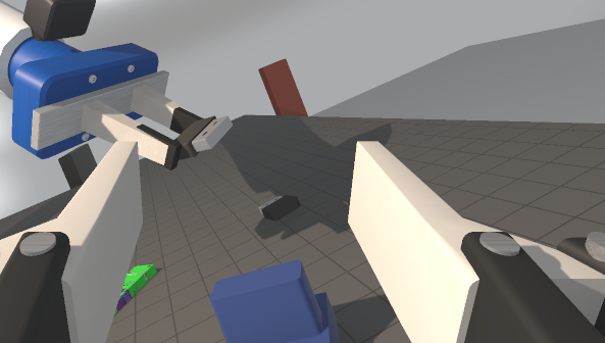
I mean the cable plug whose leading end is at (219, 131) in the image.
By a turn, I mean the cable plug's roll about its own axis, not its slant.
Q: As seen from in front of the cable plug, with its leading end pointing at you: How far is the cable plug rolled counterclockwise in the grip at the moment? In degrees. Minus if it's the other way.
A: 12
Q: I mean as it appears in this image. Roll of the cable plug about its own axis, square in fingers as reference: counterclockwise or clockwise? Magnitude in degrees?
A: counterclockwise, 12°
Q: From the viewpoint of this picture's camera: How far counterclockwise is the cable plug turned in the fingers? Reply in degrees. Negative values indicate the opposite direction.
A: 12
